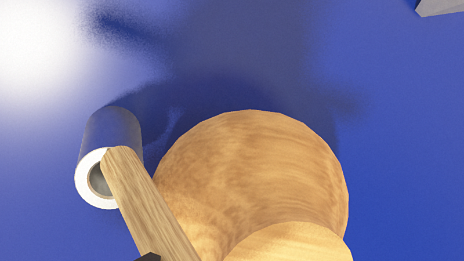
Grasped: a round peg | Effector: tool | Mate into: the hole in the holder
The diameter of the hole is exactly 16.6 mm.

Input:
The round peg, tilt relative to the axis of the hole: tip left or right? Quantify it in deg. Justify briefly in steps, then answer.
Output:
Tip at (118, 162)
50 mm back along its center line: (158, 235)
If it were straight, that would be at (116, 226)
The difference has a component of 42.6 px right
At about 3.27 px/mm, that's 42.6 / 3.27 = 13.0 mm
Its tail end leans asin(13.0 / 50) = 15° that way, so its tip points left
Final answer: 15° left
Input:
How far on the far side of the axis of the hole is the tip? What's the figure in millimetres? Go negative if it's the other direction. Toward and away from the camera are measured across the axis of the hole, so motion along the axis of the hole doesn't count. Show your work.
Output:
Tip at (118, 162), hole at (109, 179)
Gap along the axis ≈ 5.6 mm
Pushed straight in, it lands at (119, 157)
Its miss has a component of 22.4 px closer to the camera
Scale that way ≈ 2.25 px/mm
Offset = 22.4 / 2.25 = 10.0 mm
Final answer: -10.0
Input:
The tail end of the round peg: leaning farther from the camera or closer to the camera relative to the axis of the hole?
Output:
farther
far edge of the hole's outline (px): (109, 197)
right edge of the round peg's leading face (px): (137, 161)
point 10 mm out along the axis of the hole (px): (109, 190)
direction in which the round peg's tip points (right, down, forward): [-0.43, -0.42, 0.80]
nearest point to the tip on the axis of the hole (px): (109, 185)
